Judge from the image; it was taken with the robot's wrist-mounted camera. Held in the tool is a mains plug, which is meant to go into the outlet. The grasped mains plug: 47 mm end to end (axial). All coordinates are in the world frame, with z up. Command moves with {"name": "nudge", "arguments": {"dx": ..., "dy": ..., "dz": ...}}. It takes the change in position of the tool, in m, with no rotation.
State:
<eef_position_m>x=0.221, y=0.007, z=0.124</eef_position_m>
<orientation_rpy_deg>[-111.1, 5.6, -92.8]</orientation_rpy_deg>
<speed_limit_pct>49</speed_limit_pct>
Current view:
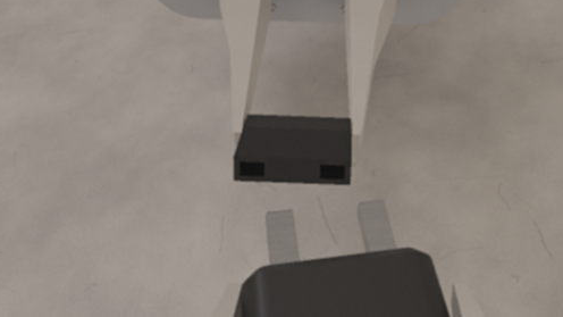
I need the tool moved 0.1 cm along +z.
{"name": "nudge", "arguments": {"dx": 0.000, "dy": 0.000, "dz": 0.001}}
